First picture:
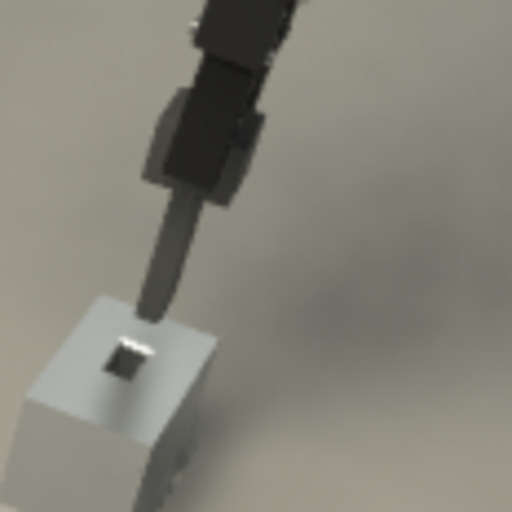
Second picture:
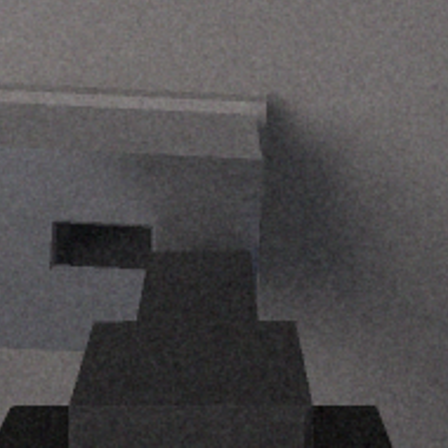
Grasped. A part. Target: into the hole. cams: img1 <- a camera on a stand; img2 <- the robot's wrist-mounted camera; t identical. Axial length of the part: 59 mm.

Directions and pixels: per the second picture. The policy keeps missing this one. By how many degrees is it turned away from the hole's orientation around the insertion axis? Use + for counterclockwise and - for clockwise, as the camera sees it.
2.8°
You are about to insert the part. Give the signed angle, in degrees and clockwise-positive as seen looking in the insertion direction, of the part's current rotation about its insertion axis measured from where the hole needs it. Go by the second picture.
-2.8°
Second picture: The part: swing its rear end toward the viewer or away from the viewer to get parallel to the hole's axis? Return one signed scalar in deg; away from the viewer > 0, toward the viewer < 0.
-0.1
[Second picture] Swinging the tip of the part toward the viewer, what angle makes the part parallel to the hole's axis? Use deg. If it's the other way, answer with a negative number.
-0.1
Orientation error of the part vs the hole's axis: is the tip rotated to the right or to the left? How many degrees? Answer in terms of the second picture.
0.6° left
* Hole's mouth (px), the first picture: (126, 360)
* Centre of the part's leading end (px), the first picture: (153, 309)
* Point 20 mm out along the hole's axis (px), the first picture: (145, 297)
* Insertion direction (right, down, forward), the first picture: [-0.19, 0.81, 0.56]
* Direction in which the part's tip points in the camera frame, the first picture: [-0.20, 0.81, 0.55]
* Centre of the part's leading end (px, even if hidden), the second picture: (199, 270)
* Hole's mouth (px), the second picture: (103, 247)
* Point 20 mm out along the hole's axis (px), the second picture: (84, 300)
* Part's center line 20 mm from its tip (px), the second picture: (197, 330)
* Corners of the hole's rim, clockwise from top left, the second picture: (56, 224), (152, 228), (150, 271), (53, 266)
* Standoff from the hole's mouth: 7.3 mm
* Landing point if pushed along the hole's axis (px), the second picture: (200, 252)
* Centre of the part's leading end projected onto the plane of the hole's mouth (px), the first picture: (146, 331)
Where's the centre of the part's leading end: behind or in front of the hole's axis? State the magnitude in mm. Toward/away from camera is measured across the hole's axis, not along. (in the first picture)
17.0 mm behind
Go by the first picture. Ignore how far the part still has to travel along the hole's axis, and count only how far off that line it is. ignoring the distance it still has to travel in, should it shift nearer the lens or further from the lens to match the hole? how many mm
nearer the lens, 17.0 mm
